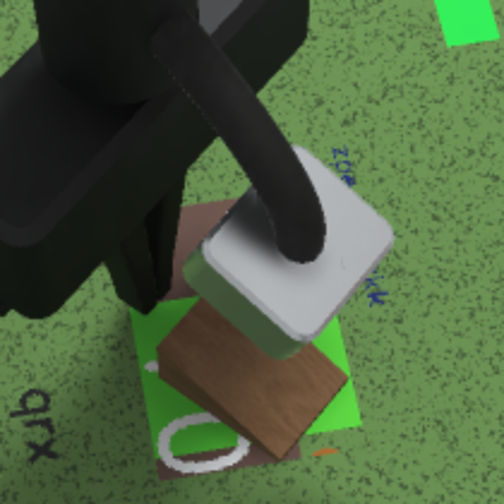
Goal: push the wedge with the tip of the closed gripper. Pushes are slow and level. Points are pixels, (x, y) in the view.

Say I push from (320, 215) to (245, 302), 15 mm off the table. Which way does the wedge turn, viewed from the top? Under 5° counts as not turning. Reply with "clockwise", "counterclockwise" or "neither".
counterclockwise
